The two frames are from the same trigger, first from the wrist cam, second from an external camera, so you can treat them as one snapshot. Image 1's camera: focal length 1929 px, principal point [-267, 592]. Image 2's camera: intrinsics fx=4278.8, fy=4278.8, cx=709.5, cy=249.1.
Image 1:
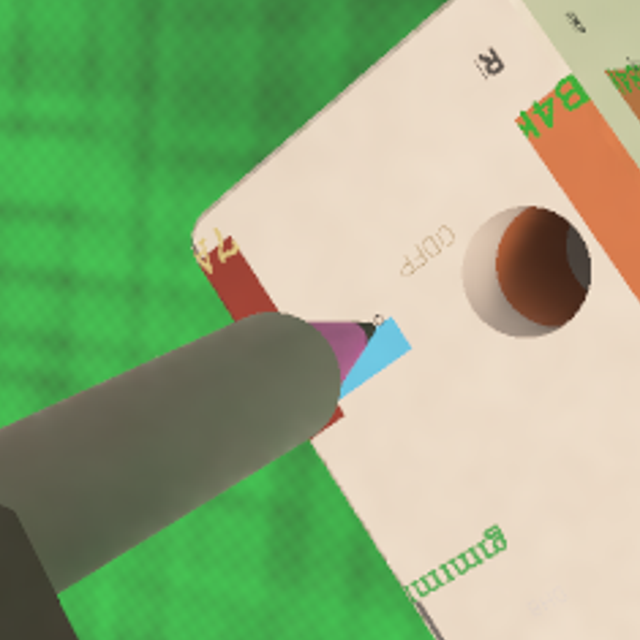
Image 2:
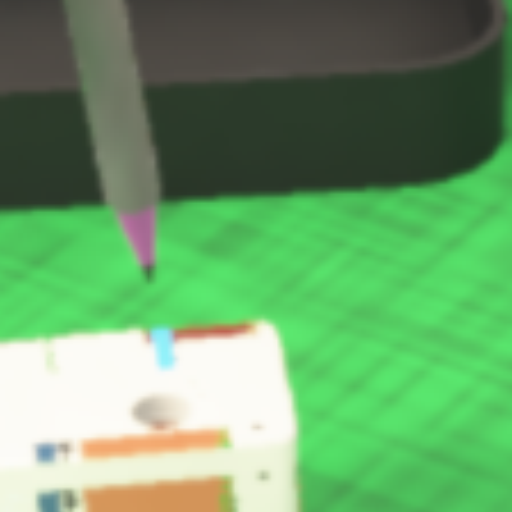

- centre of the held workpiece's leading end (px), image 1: [370, 328]
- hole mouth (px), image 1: [525, 272]
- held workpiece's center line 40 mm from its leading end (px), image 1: [116, 463]
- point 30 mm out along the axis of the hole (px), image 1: [323, 328]
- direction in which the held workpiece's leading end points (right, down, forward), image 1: [0.59, -0.28, 0.76]
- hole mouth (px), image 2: [162, 410]
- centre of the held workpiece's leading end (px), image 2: [150, 282]
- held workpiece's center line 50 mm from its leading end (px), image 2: [100, 34]
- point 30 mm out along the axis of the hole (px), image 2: [155, 254]
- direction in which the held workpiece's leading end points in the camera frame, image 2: [0.07, 0.75, 0.66]
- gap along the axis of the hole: 25.0 mm
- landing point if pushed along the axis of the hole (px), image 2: [156, 411]
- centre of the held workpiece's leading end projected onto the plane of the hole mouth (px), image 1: [533, 281]

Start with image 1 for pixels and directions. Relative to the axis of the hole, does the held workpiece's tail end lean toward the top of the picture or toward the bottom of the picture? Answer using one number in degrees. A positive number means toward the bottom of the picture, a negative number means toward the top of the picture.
5

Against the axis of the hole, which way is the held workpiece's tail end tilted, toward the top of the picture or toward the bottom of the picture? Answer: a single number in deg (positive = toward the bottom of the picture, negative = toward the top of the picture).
5

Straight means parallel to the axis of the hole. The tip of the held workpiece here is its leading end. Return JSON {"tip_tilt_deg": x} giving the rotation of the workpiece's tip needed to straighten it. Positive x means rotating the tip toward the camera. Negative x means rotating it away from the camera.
{"tip_tilt_deg": 9}

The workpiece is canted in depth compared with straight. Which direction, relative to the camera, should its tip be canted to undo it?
Toward the camera

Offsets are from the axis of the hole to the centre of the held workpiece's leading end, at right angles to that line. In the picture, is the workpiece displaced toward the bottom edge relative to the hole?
Yes

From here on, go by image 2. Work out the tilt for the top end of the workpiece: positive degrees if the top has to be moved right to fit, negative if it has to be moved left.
+7°

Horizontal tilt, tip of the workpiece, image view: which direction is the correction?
Left
